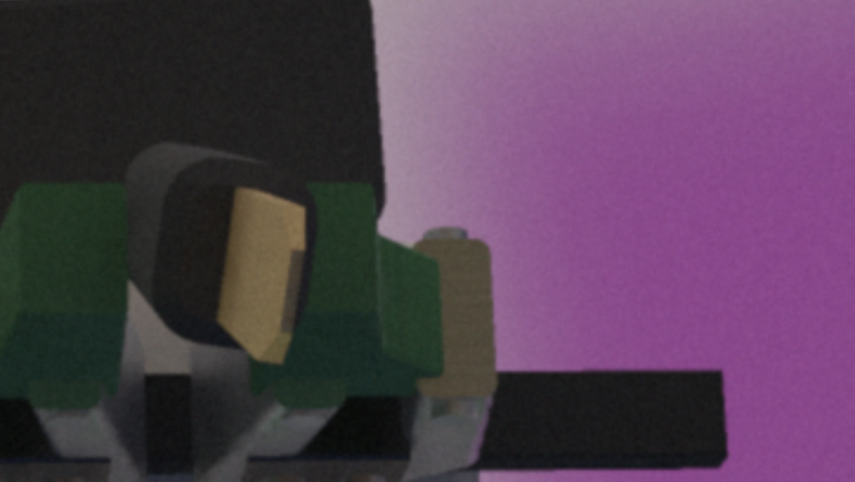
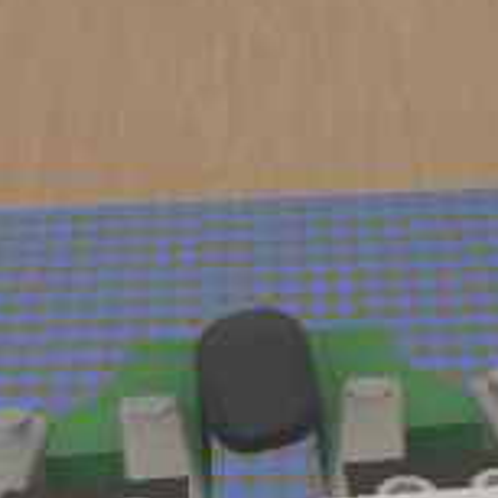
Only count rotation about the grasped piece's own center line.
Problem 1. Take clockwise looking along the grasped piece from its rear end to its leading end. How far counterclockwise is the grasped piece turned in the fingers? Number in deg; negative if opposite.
8
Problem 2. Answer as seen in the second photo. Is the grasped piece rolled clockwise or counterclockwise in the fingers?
Counterclockwise
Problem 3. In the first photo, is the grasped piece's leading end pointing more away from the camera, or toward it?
Toward
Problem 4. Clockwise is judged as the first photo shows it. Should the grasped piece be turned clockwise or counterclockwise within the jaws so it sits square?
Counterclockwise
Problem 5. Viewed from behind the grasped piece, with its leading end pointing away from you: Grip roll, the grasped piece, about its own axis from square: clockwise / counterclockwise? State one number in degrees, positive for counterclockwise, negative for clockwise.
8
